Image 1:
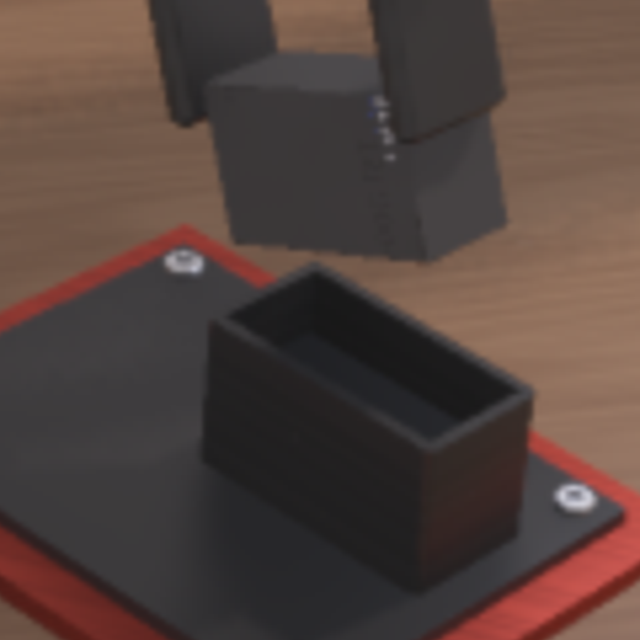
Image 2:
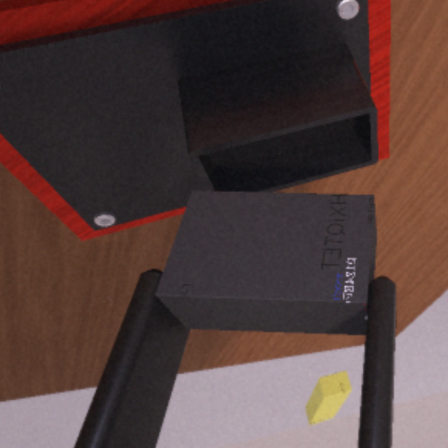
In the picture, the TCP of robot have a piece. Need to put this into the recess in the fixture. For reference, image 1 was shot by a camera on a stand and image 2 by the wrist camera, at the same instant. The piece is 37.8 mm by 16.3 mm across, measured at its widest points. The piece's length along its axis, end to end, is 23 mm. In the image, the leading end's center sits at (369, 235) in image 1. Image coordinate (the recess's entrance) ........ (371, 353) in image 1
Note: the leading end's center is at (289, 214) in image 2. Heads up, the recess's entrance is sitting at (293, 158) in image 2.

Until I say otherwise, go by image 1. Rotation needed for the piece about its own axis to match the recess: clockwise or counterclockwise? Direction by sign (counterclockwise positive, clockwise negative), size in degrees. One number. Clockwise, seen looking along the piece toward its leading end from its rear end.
-0.9
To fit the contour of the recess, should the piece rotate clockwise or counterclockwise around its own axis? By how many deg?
0.9° clockwise
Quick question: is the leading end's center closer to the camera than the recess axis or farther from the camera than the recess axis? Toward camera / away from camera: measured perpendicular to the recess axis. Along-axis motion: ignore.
farther
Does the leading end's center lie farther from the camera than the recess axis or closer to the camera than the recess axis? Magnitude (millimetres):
4 mm farther
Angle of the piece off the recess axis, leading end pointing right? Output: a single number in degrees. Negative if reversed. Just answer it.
+14.8
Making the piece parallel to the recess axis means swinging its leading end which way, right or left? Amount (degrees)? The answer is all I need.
14.8° left
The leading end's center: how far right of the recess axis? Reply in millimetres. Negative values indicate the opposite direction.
-2
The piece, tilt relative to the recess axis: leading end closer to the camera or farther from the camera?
closer
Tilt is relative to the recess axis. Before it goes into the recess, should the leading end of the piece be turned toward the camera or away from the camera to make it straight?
away
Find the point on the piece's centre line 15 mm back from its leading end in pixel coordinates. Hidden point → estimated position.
(350, 131)
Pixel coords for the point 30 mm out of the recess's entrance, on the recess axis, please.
(388, 169)
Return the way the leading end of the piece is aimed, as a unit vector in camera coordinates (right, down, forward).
[0.14, 0.96, 0.22]
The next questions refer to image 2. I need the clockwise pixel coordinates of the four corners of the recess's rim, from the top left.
(197, 156), (370, 112), (371, 160), (220, 201)
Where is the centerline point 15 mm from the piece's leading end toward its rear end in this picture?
(277, 276)
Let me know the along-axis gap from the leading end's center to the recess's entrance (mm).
17
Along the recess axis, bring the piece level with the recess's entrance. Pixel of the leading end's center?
(274, 158)
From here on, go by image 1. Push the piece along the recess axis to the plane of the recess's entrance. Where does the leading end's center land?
(359, 334)
